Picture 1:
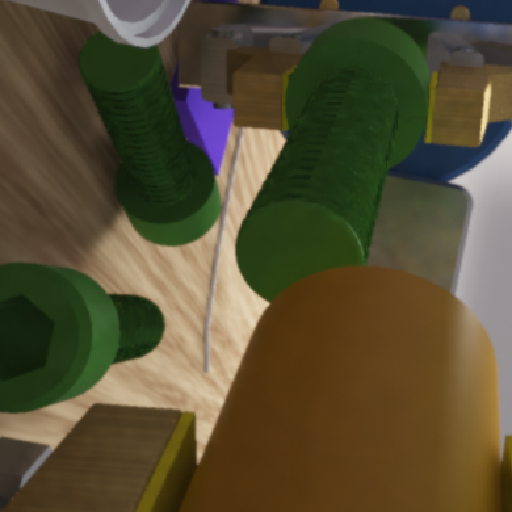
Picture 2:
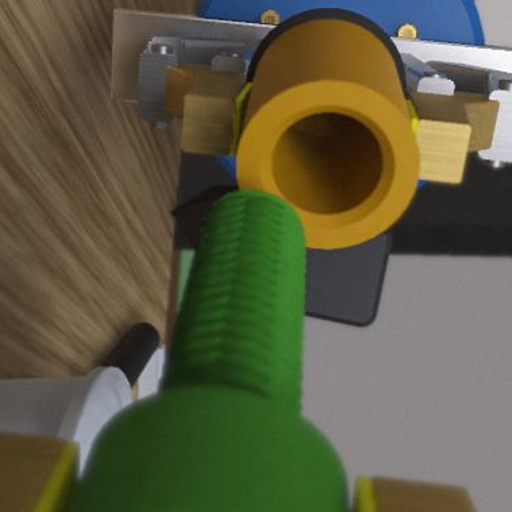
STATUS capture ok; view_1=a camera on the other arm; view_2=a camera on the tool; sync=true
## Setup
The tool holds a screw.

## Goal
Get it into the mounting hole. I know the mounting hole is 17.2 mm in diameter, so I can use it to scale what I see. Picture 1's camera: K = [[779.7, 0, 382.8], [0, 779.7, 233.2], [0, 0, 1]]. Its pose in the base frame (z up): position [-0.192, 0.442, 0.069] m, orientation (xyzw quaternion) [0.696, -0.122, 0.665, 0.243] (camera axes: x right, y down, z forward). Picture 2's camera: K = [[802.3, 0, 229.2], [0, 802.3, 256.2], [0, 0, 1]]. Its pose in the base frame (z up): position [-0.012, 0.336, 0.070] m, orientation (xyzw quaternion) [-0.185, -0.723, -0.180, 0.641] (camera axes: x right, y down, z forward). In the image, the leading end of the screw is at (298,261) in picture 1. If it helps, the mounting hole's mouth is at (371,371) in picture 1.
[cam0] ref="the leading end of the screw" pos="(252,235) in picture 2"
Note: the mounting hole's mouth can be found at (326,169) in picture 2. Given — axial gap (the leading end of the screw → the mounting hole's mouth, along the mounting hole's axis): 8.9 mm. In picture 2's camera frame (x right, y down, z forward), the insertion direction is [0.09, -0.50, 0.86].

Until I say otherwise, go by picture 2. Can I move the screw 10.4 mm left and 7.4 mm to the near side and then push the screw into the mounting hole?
No. That move goes the wrong way. Move the screw 10.4 mm right and 7.4 mm to the near side. Then push it straight in.
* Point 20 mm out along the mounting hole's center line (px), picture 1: (388,275)
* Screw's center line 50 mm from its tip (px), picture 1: (354,110)
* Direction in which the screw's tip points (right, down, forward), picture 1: [-0.10, 0.49, -0.87]
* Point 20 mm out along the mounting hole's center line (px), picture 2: (328,231)
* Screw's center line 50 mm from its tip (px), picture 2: (215,487)
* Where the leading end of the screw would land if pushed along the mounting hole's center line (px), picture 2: (256,208)
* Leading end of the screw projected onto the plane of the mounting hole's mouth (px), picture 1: (282,304)
